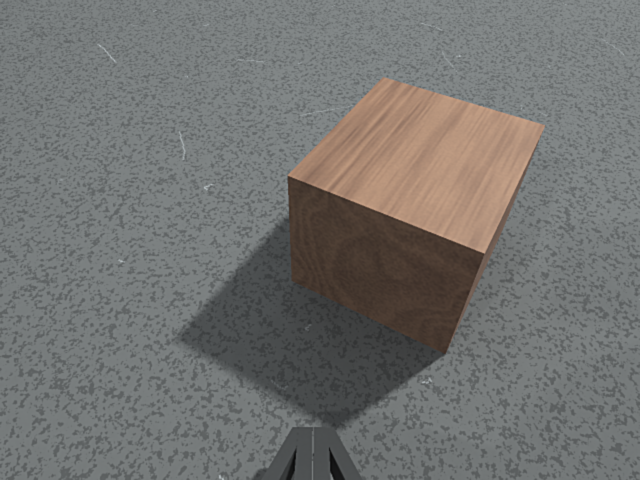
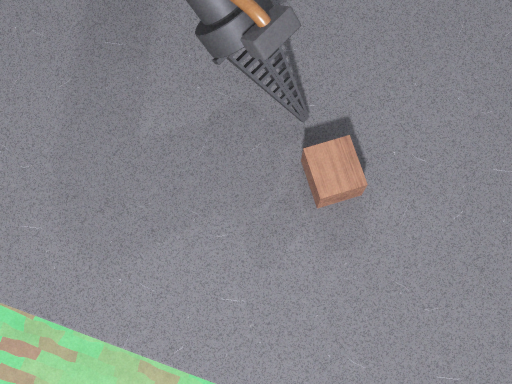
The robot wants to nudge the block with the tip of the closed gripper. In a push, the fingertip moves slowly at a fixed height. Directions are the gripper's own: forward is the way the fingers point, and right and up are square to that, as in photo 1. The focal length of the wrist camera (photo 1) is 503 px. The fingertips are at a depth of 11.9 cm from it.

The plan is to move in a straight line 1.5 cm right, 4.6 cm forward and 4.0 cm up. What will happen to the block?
It slides, and turns clockwise by about 15° (seen from above).
